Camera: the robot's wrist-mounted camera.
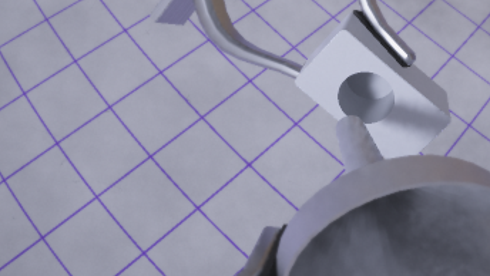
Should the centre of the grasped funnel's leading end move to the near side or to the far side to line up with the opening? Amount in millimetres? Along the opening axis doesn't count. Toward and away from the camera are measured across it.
Near side, 2.1 mm
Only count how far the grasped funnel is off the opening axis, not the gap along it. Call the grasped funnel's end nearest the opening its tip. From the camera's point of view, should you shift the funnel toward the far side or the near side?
The near side
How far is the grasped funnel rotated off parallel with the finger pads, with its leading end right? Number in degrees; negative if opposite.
-16
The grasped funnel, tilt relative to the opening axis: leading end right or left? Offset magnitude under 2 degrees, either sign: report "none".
Left
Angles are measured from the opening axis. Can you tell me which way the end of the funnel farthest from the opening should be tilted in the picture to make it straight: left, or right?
Left
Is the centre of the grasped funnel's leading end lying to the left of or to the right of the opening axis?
Left
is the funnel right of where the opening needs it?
no
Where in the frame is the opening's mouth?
(366, 98)
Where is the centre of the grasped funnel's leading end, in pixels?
(350, 128)
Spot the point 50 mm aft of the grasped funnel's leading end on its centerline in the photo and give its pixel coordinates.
(388, 221)
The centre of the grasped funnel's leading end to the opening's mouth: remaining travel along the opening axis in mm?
21.9 mm
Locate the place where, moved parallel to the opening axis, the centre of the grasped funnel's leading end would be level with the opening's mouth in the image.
(357, 101)
